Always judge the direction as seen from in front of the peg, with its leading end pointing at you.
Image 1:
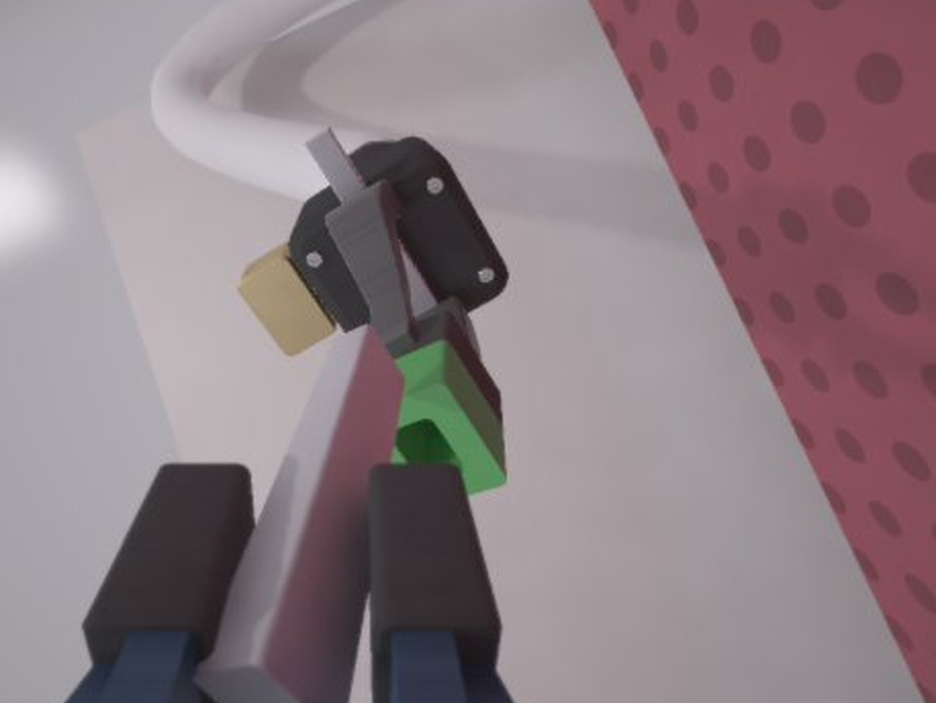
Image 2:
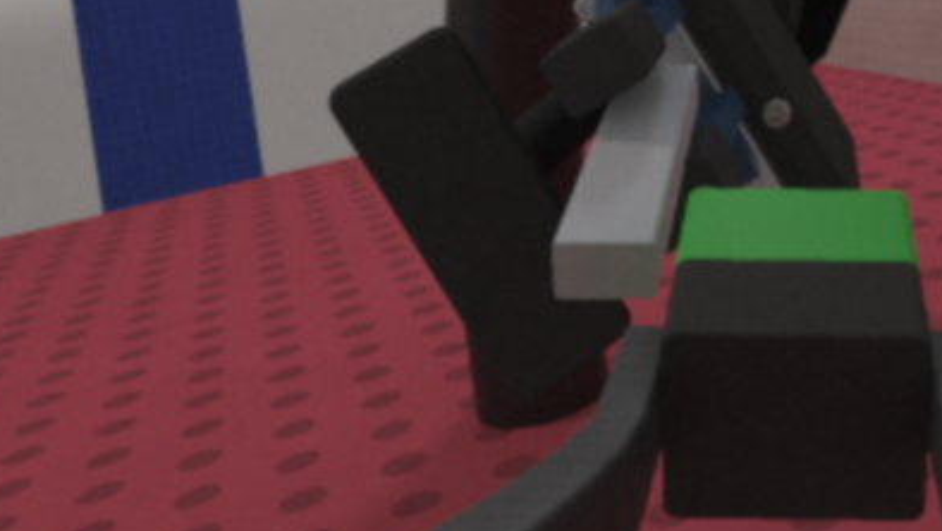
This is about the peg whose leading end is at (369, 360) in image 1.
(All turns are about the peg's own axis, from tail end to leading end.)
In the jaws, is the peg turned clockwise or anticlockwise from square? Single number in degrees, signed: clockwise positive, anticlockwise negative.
32
